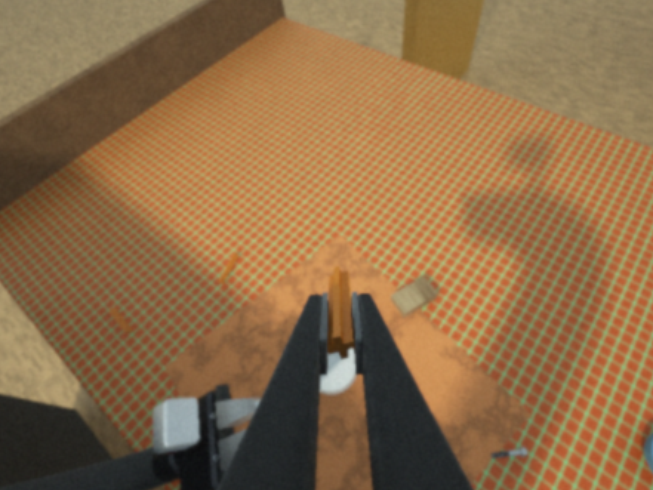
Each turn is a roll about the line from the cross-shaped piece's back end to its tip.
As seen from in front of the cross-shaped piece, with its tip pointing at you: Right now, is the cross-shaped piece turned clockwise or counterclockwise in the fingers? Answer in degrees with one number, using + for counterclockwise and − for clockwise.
-17
